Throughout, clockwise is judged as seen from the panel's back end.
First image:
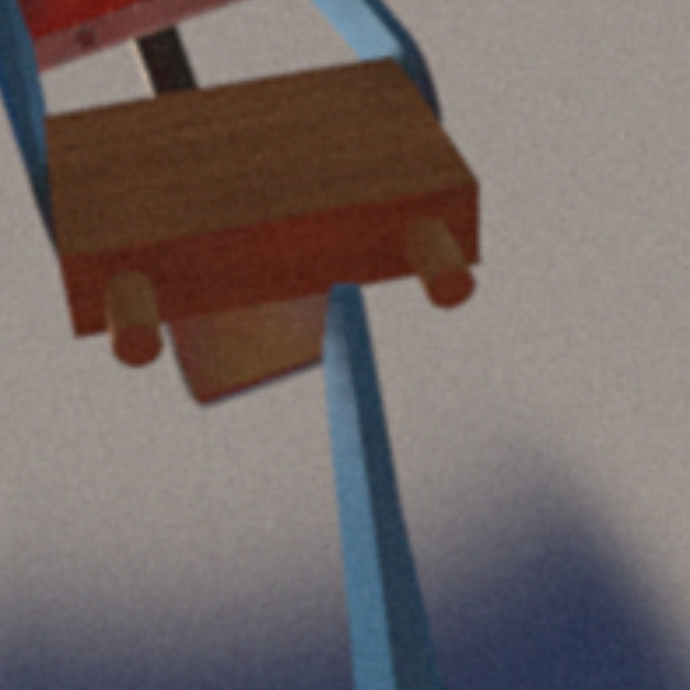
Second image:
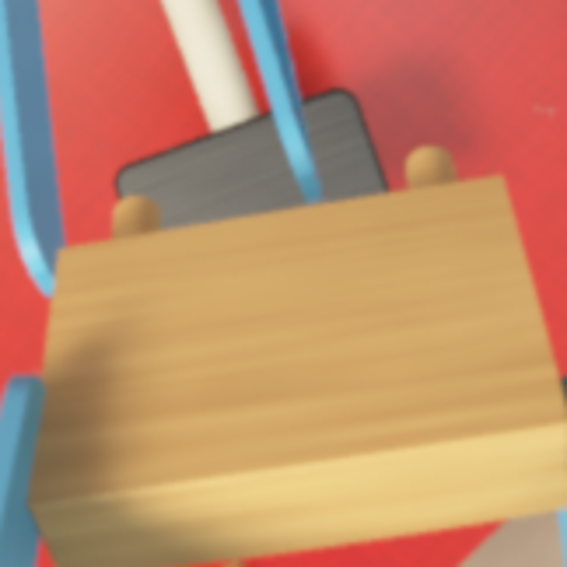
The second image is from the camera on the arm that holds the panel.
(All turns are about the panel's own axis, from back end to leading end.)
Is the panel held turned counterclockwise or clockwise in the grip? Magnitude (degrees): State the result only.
10° counterclockwise
